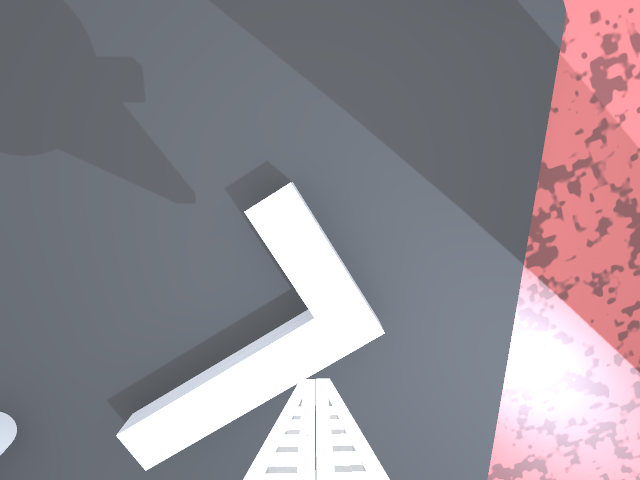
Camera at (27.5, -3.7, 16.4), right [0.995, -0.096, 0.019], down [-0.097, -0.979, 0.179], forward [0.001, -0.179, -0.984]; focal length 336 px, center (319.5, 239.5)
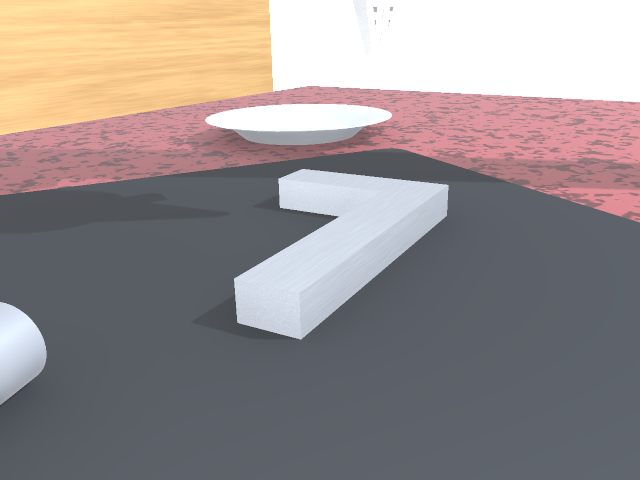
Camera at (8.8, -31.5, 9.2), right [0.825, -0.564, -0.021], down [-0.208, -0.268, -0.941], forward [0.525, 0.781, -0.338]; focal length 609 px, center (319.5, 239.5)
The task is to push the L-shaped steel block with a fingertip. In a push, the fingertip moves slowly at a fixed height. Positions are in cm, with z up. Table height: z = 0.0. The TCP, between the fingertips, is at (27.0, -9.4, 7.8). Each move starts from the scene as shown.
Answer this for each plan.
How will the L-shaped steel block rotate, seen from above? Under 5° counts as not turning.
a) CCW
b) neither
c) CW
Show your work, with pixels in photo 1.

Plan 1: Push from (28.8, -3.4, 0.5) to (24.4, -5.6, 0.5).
Center of mass: (265, 340)
Path: (340, 170) to (252, 225)
Looking along the push, its line passes 5.1 cm right of the center of mass.
Pushing on the right turns it counterclockwise.
Answer: a

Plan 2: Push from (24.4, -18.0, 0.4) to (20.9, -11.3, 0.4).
Center of mass: (265, 340)
Path: (282, 450) to (199, 343)
Looking along the push, its line passes 3.0 cm left of the center of mass.
Pushing on the left turns it clockwise.
Answer: c

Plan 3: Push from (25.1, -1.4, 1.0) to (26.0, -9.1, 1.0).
Center of mass: (265, 340)
Path: (254, 131) to (294, 295)
Looking along the push, its line passes 2.0 cm left of the center of mass.
Pushing on the left turns it clockwise.
Answer: c

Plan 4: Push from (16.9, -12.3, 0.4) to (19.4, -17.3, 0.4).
Center of mass: (265, 340)
Path: (125, 368) to (189, 448)
Looking along the push, its line passes 7.1 cm right of the center of mass.
Pushing on the right turns it counterclockwise.
Answer: a

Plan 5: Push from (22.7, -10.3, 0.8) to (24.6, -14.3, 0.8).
Center of mass: (265, 340)
Path: (229, 324) to (278, 392)
Looking along the push, its line passes 1.1 cm right of the center of mass.
Pushing on the right turns it counterclockwise.
Answer: a

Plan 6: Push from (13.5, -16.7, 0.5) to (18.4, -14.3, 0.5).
Center of mass: (265, 340)
Path: (78, 450) to (161, 401)
Looking along the push, its line passes 0.1 cm right of the center of mass.
That leaves almost no lever to turn it.
Answer: b

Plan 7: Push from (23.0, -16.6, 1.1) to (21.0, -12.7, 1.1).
Center of mass: (265, 340)
Path: (251, 441) to (201, 375)
Looking along the push, its line passes 3.6 cm left of the center of mass.
Pushing on the left turns it clockwise.
Answer: c

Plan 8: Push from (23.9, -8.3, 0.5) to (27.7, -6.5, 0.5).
Center of mass: (265, 340)
Path: (250, 281) to (322, 237)
Looking along the push, its line passes 2.9 cm left of the center of mass.
Pushing on the left turns it clockwise.
Answer: c
